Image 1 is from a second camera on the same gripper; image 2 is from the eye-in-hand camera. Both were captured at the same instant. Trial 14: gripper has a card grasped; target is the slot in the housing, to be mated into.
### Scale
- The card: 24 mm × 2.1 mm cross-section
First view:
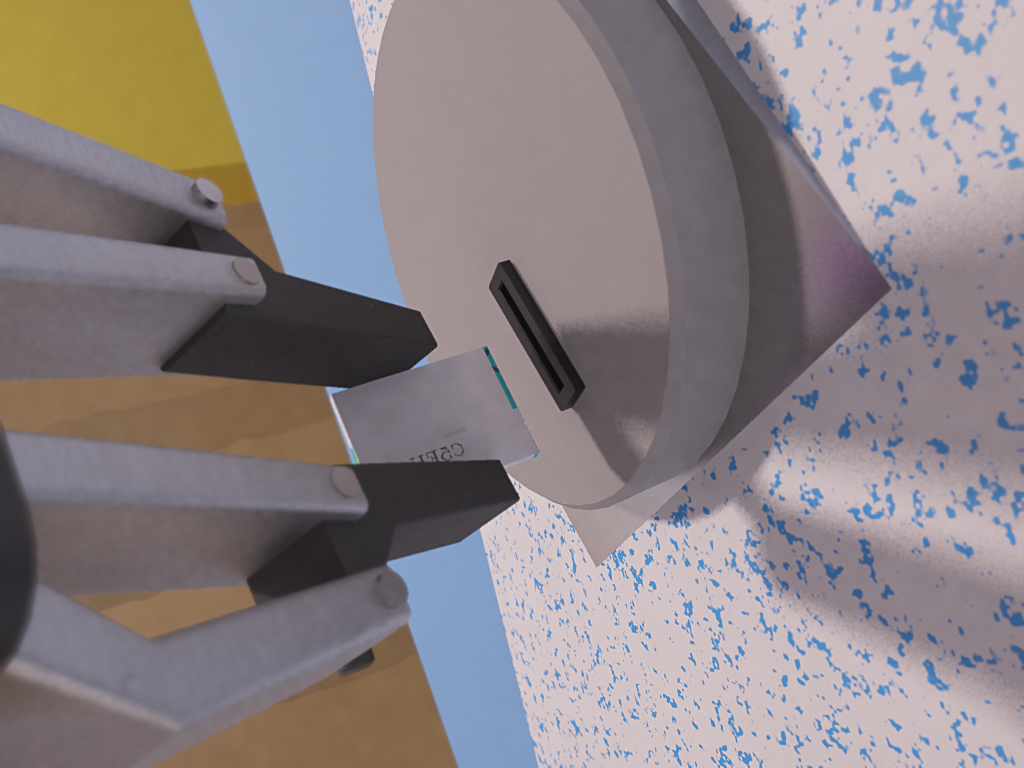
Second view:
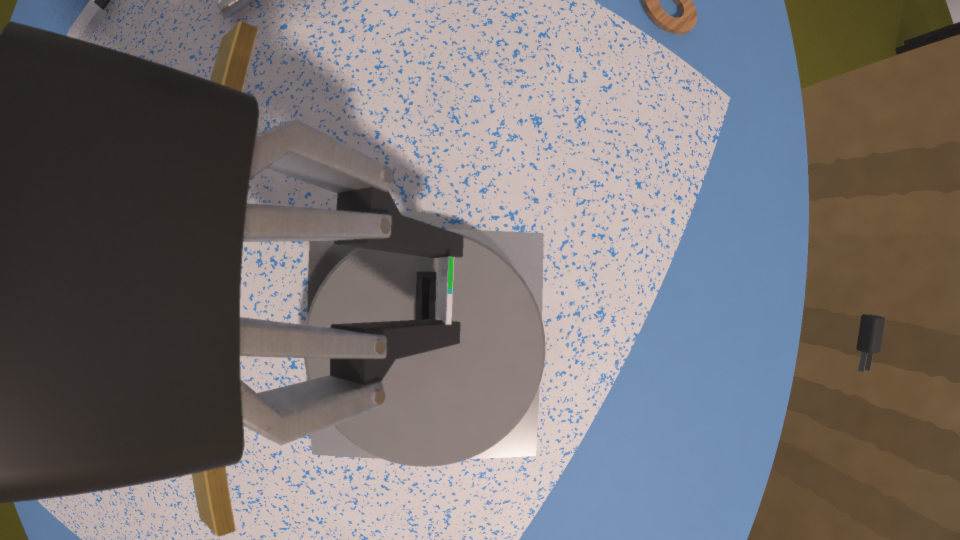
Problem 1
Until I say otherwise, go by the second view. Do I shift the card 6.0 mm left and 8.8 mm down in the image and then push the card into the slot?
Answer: Not yet. Tilt the card's tail end 4° left and 3° up in the image, pivoting on its leading end. Then make that move, and push it straight in.

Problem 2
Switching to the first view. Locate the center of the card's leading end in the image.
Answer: (512, 400)

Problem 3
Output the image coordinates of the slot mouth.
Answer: (529, 336)

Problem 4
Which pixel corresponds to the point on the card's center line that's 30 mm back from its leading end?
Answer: (364, 450)

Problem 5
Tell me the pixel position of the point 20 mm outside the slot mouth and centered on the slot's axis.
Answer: (438, 366)

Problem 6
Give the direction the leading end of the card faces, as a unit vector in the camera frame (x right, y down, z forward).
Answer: [0.89, -0.29, 0.36]

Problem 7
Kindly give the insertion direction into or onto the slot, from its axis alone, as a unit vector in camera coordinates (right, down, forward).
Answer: [0.85, -0.30, 0.44]

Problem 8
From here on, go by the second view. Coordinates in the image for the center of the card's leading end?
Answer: (439, 286)

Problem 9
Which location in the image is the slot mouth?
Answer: (425, 306)

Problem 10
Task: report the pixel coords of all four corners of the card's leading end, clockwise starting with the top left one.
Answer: (438, 258), (443, 258), (441, 314), (436, 314)

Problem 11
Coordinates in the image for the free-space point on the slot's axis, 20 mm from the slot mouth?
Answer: (426, 308)

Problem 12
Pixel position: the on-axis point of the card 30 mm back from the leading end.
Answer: (449, 290)

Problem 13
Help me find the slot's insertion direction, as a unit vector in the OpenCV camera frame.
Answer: [-0.14, 0.04, 0.99]

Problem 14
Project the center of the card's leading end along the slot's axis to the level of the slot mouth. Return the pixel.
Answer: (439, 286)

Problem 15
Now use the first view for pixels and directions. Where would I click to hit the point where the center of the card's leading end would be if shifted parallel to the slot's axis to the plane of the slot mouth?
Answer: (543, 388)

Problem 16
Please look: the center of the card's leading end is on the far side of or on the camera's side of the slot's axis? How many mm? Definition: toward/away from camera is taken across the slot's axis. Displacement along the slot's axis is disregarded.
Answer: Far side, 1.8 mm

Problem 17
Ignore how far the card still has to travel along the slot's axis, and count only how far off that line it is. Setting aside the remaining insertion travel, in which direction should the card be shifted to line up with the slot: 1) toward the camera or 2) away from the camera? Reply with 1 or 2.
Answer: 1
